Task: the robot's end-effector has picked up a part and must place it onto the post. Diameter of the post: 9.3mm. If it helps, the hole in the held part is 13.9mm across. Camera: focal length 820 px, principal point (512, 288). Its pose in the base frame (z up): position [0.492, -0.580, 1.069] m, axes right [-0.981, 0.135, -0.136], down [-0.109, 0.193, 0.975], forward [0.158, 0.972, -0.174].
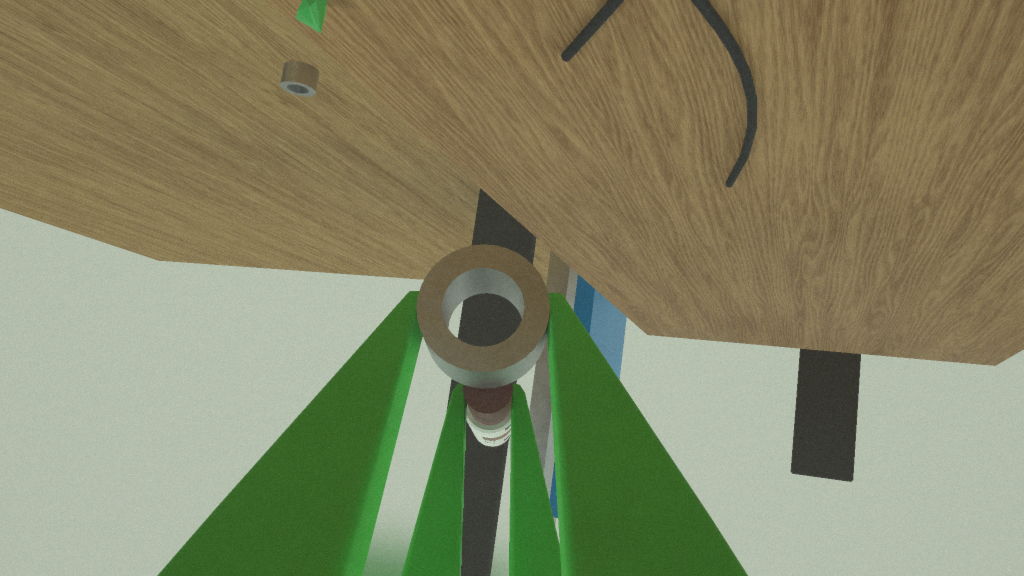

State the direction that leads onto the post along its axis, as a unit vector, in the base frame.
[0.14, 0.99, 0.05]
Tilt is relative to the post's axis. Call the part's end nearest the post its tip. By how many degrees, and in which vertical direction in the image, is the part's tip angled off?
5° down
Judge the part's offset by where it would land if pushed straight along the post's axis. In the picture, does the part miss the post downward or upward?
It misses upward in the picture.
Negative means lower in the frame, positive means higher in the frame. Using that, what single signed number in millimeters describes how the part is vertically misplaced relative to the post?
+10.8 mm
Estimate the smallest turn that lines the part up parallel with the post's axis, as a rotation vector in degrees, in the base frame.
[-5, 1, -2]
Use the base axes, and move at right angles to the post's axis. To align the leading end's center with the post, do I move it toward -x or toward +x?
-x
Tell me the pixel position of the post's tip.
(487, 388)
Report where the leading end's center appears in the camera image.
(485, 328)
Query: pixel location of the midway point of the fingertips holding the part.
(485, 308)
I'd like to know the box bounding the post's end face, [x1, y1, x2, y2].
[462, 363, 512, 413]
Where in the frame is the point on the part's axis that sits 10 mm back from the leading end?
(484, 313)
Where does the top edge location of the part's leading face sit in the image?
(486, 271)
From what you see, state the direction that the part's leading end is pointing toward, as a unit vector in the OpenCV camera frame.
[0.00, 0.31, 0.95]
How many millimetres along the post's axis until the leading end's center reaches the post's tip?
Hard to tell from nearly end-on: roughly 0 to 5 mm. A look from the side would help.
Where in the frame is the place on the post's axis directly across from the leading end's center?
(487, 387)
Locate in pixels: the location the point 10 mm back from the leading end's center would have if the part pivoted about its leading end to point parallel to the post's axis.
(485, 318)
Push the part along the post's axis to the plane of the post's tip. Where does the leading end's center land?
(486, 330)
